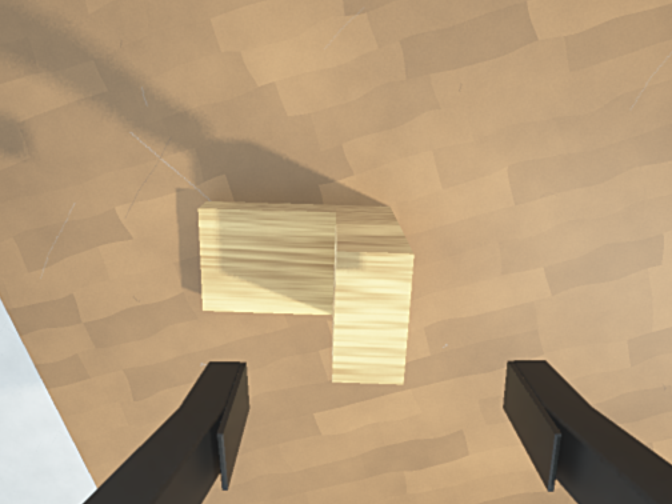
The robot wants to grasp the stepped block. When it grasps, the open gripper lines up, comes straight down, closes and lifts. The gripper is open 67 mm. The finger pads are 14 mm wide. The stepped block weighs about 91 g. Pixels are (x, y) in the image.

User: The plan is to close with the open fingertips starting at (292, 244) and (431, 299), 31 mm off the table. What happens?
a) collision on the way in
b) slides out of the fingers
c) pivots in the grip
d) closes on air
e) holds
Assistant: e
